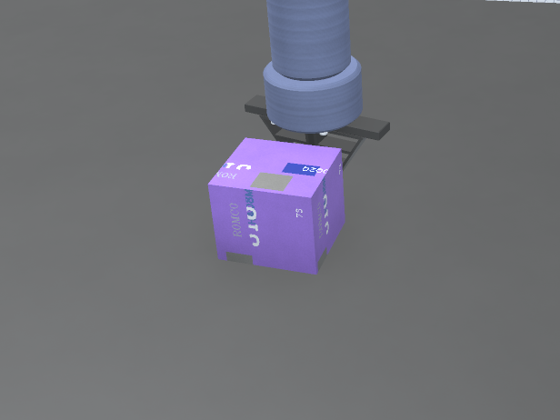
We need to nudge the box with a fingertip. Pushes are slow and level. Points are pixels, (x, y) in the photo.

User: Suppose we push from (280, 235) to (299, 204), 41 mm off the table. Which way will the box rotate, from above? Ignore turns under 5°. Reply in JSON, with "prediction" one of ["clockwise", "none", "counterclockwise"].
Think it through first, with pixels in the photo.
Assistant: In the photo, it goes mostly up.
The center of mass is at (279, 203). Projected to the push's height, it's at (277, 183).
The push's line passes right of the center of mass.
Pushing up, right of the center of mass, turns it counterclockwise.
Answer: {"prediction": "counterclockwise"}
